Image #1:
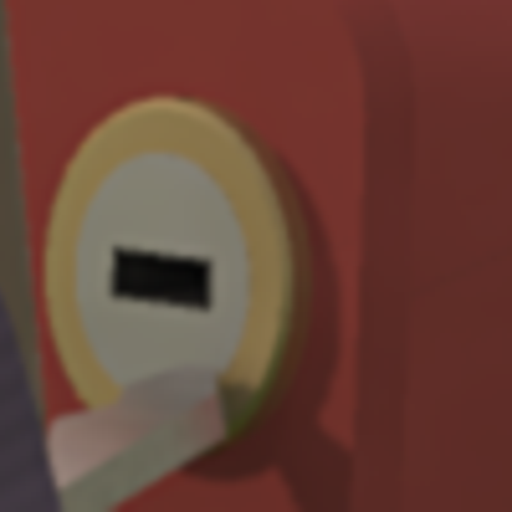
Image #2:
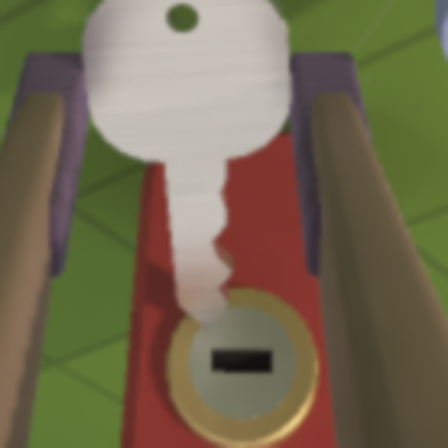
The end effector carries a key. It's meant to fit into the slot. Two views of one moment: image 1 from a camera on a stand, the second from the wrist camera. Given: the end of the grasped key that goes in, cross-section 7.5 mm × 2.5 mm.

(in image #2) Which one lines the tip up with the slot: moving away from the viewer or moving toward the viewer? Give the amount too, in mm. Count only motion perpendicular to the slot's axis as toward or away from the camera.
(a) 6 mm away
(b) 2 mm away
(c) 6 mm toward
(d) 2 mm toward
c
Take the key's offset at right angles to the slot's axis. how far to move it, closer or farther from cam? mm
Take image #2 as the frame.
closer, 6 mm
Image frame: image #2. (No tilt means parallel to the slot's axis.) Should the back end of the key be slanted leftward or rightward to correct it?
It should be slanted rightward.
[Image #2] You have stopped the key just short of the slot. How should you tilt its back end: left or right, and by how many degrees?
Right, 2°
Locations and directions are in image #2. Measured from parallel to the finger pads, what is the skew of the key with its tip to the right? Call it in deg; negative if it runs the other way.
4
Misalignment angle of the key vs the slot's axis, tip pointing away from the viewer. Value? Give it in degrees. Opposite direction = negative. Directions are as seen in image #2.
-19
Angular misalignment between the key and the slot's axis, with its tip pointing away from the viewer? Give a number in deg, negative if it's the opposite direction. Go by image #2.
-19
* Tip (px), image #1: [205, 386]
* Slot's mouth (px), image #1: [161, 278]
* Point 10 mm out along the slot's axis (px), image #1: [23, 290]
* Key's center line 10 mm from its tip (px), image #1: [79, 464]
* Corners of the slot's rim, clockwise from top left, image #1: [112, 245], [213, 259], [211, 312], [110, 297]
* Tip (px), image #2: [209, 315]
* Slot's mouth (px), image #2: [241, 361]
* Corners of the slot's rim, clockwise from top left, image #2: [211, 348], [272, 349], [273, 373], [210, 372]
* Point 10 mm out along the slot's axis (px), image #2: [241, 320]
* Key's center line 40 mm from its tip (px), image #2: [185, 44]
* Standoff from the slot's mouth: 1 mm
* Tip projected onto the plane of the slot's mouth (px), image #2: [209, 317]
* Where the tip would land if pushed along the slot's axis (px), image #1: [213, 385]
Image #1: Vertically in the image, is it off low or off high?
Low
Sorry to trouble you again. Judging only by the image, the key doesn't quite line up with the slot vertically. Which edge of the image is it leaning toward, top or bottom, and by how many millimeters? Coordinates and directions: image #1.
Bottom, 6 mm
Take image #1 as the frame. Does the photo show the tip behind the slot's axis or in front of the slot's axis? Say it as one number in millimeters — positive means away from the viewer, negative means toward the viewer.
-3
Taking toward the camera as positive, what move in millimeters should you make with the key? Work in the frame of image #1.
-3 mm
